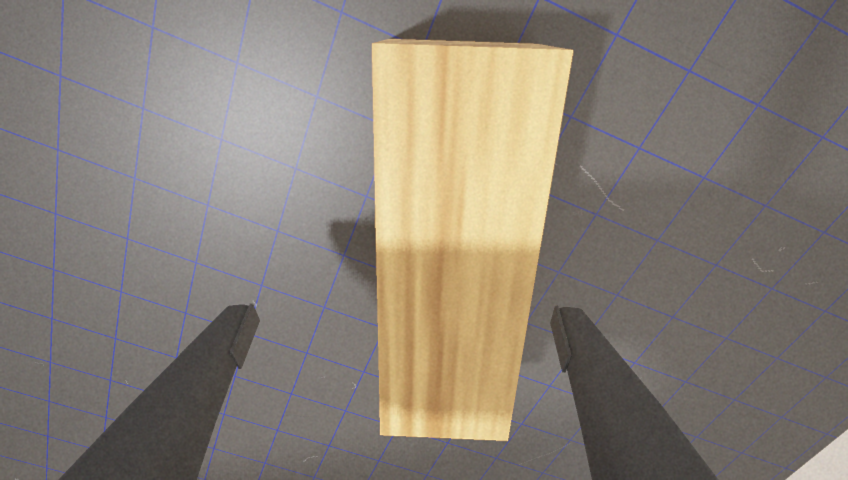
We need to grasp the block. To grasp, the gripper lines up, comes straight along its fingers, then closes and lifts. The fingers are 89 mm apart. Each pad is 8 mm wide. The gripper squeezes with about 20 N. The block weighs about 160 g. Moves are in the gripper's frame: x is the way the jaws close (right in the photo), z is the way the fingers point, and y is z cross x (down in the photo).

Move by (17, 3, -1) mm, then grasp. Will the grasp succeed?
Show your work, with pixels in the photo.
Open fingertips: (314, 321) and (609, 324)
Their height above the table: 48 mm
Way in: clear.
Between the pads: nothing. They close 6 mm short of it.
Answer: No

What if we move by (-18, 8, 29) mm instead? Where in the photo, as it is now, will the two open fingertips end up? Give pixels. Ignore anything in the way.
(240, 263) and (482, 265)

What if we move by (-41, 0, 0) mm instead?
(123, 310) and (413, 313)

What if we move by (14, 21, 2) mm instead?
(315, 346) and (581, 349)
